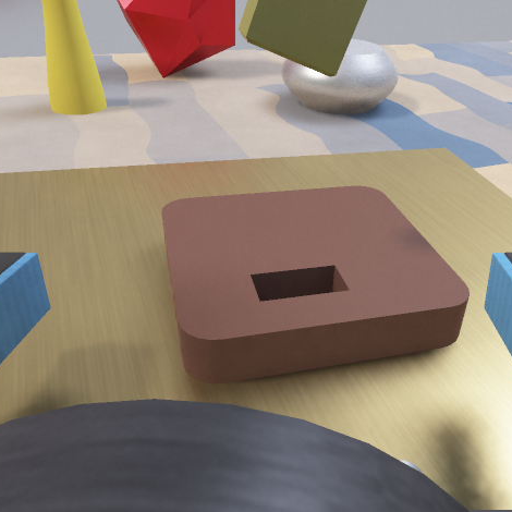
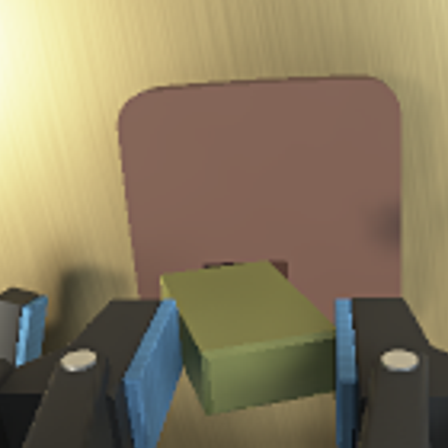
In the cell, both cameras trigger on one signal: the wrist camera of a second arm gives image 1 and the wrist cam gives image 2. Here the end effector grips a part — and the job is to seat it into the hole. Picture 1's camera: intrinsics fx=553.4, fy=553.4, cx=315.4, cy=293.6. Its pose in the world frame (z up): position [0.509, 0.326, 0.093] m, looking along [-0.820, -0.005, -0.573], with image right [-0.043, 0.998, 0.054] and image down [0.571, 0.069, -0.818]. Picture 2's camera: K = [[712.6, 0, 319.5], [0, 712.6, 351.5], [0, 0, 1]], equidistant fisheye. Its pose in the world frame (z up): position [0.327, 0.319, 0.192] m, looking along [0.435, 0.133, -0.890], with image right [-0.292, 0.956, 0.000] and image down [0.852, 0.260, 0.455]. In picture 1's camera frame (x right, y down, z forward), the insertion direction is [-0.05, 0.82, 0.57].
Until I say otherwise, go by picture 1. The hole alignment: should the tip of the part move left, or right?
right

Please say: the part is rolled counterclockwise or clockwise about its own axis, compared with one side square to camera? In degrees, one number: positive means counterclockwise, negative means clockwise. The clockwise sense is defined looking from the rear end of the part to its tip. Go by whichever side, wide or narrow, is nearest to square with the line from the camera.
15

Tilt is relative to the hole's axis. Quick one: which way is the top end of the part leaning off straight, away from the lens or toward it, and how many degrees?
Away from the lens, 7°

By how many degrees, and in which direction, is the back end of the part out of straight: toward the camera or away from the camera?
7°, away from the camera

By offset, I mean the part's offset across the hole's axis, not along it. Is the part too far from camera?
Yes

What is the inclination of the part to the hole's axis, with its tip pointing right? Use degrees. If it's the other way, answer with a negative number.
-20

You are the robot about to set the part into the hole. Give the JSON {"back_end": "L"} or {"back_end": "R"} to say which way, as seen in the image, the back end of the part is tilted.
{"back_end": "R"}
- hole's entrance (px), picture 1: [299, 282]
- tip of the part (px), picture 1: [285, 56]
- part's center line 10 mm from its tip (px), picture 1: [303, 8]
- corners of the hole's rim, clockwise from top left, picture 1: [250, 274], [334, 265], [349, 290], [259, 301]
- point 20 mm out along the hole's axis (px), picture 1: [302, 207]
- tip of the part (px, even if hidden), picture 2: [215, 291]
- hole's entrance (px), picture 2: [246, 282]
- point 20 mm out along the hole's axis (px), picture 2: [238, 313]
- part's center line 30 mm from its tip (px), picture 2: [260, 355]
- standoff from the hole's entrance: 47.9 mm
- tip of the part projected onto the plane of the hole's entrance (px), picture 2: [240, 220]
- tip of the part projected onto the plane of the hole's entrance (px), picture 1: [281, 247]
